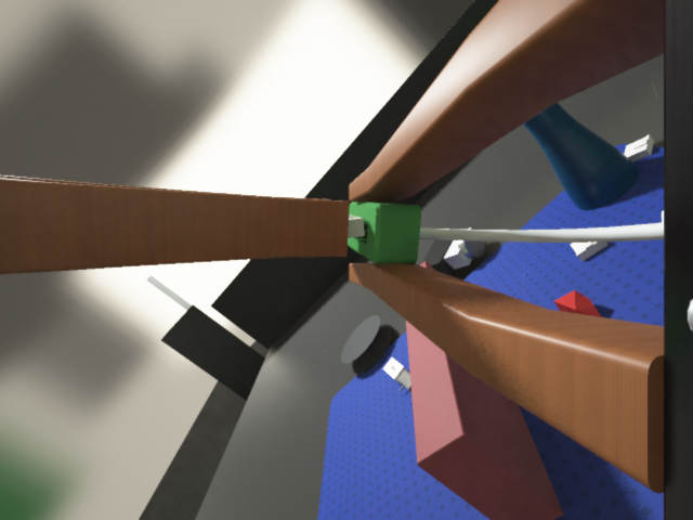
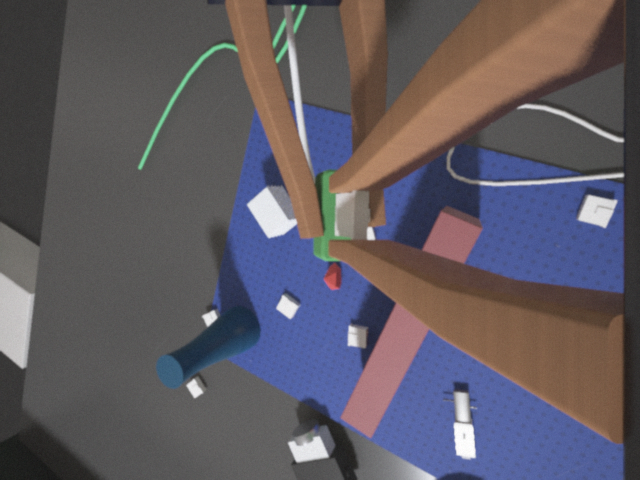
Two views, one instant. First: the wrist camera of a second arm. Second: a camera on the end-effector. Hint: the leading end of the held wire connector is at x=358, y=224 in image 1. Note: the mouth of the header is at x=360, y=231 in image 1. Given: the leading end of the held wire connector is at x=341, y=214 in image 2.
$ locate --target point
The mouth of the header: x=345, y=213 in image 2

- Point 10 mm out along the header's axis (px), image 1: x=335, y=231
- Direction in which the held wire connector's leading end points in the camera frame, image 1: [0.97, -0.13, 0.20]
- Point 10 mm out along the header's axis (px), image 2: x=353, y=213
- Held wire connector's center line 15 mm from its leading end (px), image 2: x=357, y=215
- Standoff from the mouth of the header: 1 mm
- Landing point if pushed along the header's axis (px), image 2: x=340, y=214
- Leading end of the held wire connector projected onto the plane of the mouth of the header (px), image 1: x=360, y=224

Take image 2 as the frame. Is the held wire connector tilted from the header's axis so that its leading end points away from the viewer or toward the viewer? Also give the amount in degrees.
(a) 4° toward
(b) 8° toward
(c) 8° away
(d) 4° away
b

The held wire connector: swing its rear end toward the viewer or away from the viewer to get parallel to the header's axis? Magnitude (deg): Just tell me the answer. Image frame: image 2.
Toward, 8°

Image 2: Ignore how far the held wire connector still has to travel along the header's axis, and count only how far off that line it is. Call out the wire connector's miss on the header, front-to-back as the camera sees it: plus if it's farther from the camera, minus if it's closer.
-3 mm

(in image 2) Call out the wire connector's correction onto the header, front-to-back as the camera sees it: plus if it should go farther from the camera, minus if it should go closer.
+3 mm

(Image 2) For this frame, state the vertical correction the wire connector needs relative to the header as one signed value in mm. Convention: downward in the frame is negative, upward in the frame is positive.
+1 mm
